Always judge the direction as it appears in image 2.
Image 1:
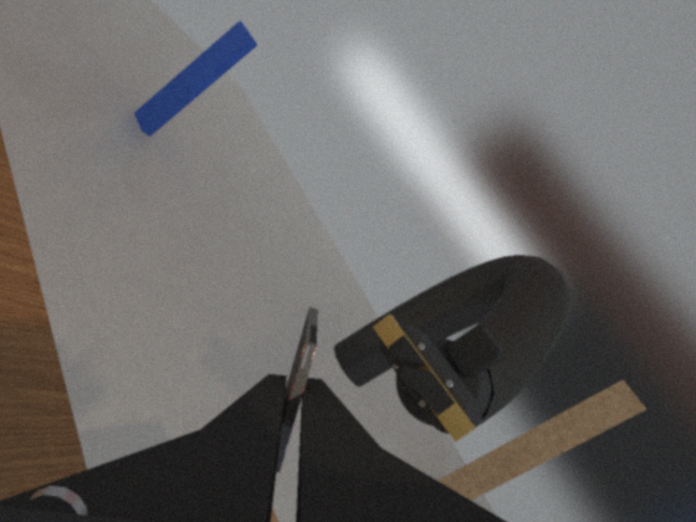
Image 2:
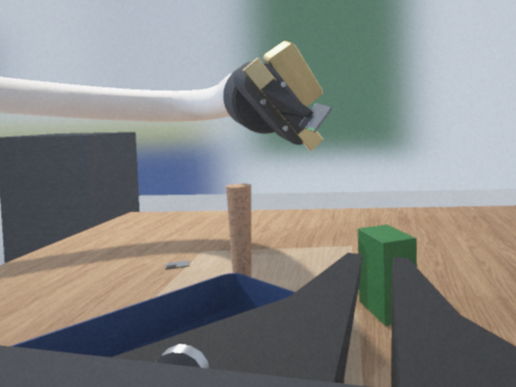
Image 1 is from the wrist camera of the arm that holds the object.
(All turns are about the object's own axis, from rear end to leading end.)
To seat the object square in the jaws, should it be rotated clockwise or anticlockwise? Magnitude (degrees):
11 degrees clockwise
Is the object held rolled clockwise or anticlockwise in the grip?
anticlockwise
